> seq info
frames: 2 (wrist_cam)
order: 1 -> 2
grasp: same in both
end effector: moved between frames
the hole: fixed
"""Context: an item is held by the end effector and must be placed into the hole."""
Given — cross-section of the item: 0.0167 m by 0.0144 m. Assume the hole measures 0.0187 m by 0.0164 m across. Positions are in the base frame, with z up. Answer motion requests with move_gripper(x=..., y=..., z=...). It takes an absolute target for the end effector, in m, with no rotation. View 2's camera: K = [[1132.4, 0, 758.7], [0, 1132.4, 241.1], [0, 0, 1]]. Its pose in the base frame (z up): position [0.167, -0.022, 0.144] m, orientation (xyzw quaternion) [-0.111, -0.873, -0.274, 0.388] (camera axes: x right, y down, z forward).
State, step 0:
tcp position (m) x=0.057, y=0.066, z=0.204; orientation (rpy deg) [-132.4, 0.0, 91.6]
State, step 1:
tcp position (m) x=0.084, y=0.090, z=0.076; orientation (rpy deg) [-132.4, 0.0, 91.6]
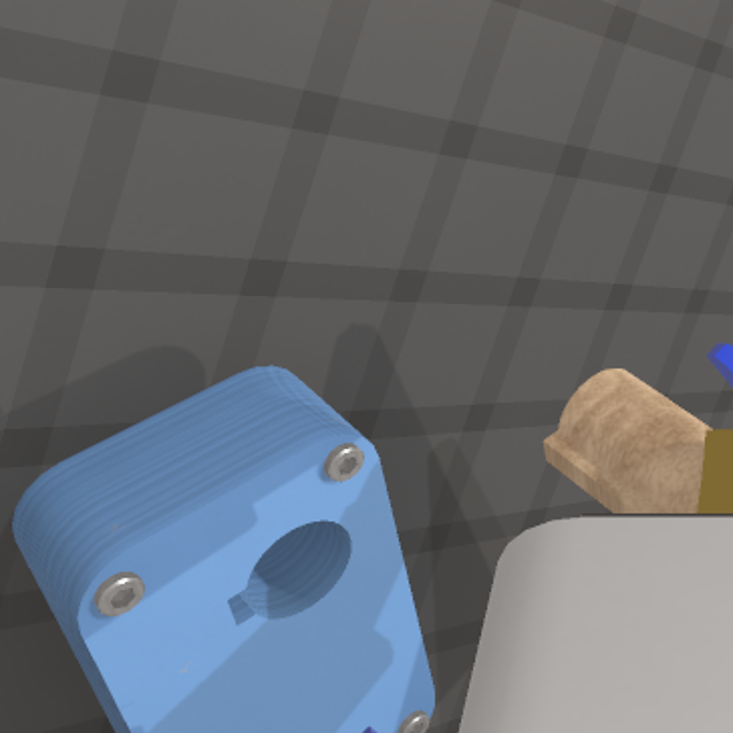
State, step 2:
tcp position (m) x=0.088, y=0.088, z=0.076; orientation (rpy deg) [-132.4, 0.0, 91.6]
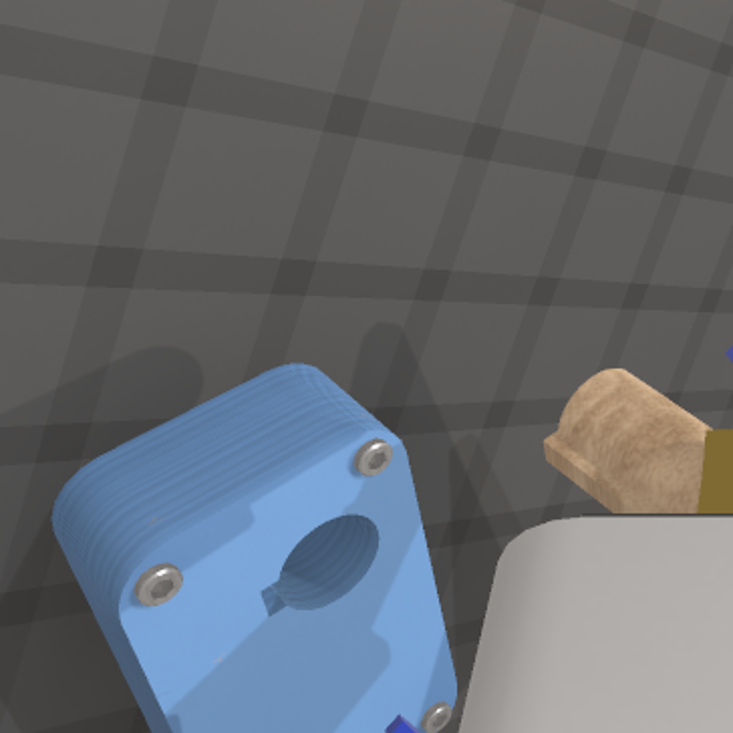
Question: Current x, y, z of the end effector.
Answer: x=0.088, y=0.088, z=0.076
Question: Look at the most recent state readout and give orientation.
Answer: [-132.4, 0.0, 91.6]
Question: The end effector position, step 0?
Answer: x=0.057, y=0.066, z=0.204
